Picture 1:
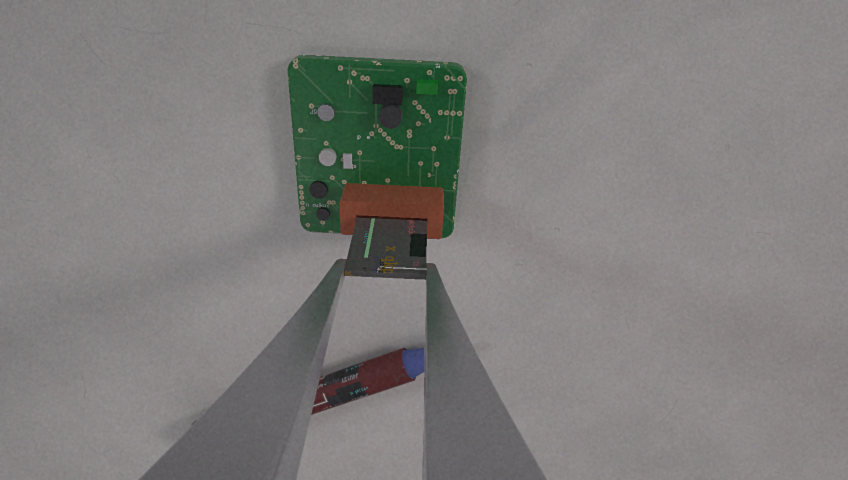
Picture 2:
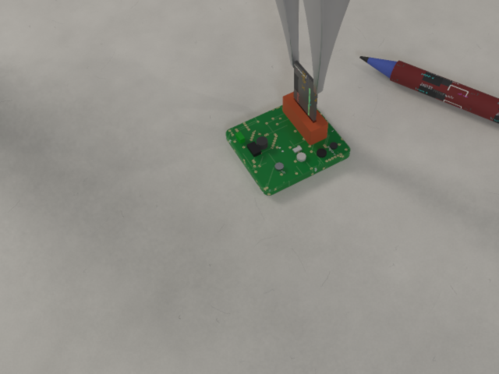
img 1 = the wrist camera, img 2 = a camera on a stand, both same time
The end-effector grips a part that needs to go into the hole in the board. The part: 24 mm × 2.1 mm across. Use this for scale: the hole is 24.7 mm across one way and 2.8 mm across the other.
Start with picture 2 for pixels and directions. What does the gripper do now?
It's lined up and straight, so push it straight in.
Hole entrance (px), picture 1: (391, 220)
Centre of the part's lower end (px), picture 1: (391, 221)
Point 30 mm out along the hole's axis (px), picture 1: (385, 269)
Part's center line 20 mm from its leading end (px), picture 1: (387, 253)
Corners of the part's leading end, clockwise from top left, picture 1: (356, 217), (427, 220), (426, 226), (356, 222)
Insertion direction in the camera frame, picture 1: [0.02, -0.53, 0.85]
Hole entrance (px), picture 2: (304, 109)
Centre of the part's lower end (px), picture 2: (304, 108)
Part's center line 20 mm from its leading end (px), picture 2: (305, 86)
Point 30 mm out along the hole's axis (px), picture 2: (306, 76)
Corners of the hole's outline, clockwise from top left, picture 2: (293, 98), (296, 96), (317, 121), (313, 123)
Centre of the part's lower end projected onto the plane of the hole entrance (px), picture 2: (304, 109)
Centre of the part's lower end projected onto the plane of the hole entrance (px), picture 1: (392, 220)
